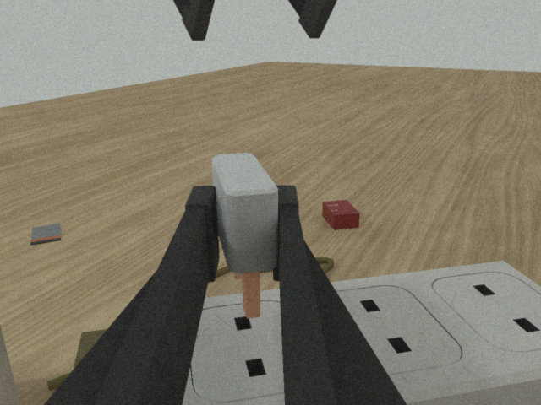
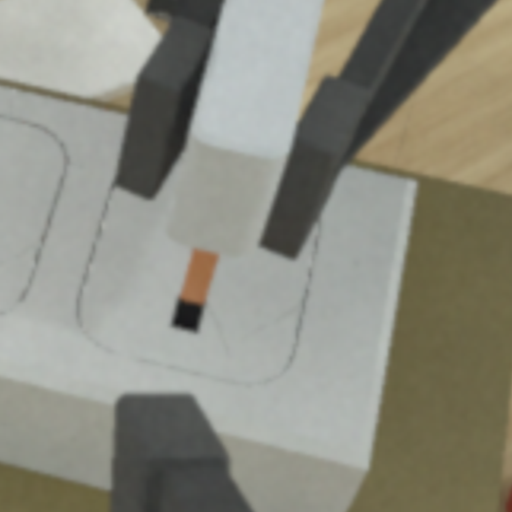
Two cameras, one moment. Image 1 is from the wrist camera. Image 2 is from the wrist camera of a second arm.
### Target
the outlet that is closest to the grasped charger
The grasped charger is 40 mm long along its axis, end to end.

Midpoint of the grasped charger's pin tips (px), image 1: [245, 292]
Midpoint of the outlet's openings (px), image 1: [248, 343]
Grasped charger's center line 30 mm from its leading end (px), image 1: [242, 202]
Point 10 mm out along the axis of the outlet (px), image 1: [248, 316]
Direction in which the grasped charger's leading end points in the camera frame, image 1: [0.01, 0.93, 0.36]
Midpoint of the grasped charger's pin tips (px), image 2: [208, 236]
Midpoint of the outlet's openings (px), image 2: [200, 264]
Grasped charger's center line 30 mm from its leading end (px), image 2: [247, 103]
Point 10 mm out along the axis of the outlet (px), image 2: [211, 226]
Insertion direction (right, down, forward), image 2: [-0.01, 0.53, 0.85]
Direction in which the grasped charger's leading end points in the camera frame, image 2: [-0.01, 0.53, 0.85]
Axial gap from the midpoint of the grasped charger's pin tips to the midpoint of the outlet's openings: 14.5 mm
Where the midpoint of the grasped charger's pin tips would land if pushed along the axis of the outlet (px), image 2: [192, 291]
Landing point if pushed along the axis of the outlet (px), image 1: [246, 331]

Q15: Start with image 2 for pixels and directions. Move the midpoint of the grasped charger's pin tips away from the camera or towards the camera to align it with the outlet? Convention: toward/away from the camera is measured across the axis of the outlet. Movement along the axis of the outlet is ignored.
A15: Away

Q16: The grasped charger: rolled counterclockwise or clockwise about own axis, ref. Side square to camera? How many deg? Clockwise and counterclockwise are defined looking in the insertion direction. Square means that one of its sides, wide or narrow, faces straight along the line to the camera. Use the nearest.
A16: Counterclockwise, 1.6°

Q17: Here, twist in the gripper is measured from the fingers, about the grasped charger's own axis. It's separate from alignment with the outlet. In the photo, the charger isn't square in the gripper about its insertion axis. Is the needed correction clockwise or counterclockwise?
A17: Clockwise
